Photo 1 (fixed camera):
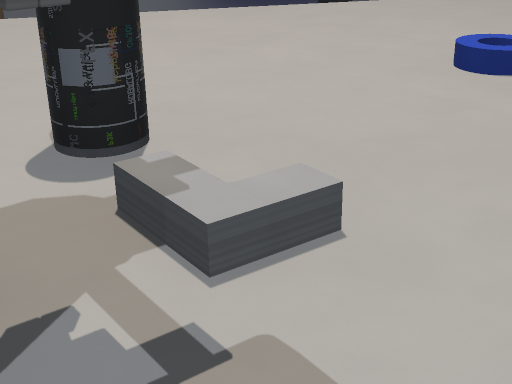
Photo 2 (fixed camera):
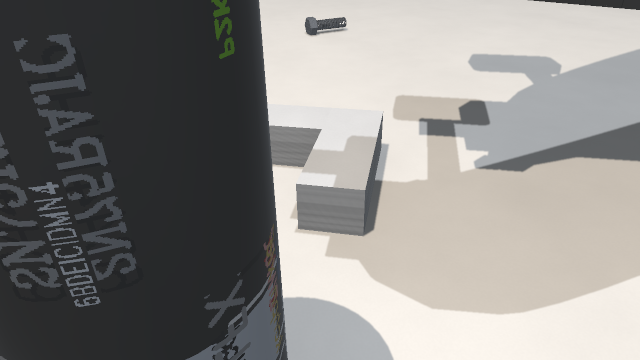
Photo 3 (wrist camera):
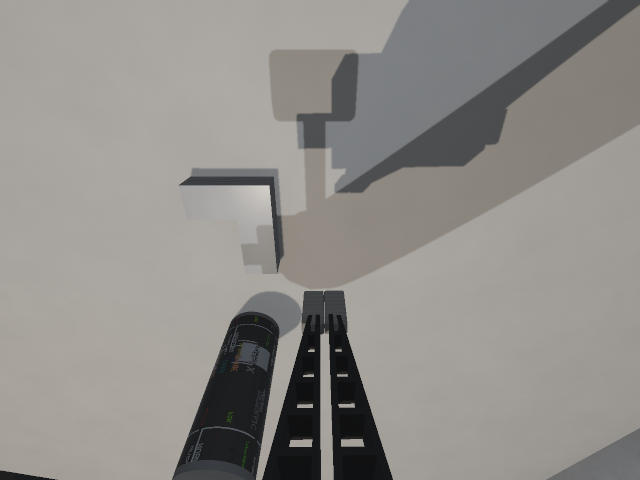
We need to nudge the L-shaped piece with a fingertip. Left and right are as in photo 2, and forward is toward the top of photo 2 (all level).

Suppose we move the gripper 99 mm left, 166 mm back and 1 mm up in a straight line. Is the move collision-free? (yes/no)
no
